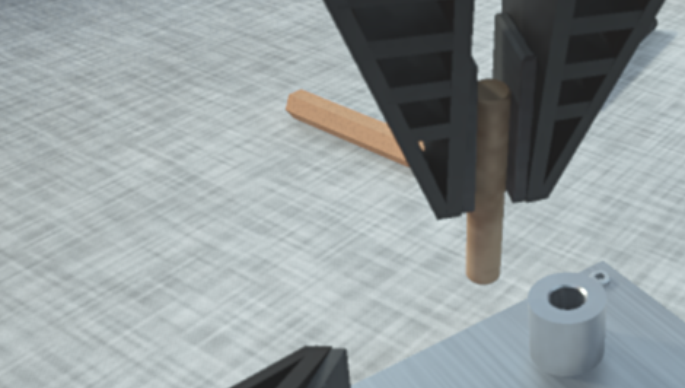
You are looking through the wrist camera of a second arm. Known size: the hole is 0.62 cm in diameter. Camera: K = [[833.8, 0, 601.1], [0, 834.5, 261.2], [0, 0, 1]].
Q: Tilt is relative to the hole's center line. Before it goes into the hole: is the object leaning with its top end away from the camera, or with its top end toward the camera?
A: toward

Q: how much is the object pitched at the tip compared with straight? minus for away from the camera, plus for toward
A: -9°

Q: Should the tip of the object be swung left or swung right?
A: It should be swung right.

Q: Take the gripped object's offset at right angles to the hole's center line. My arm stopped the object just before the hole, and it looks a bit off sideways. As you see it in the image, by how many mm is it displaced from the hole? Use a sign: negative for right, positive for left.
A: +13.6 mm

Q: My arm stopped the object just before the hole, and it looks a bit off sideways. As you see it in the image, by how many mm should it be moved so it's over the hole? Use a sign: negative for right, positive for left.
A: -13.6 mm

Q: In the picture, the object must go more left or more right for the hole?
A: More right
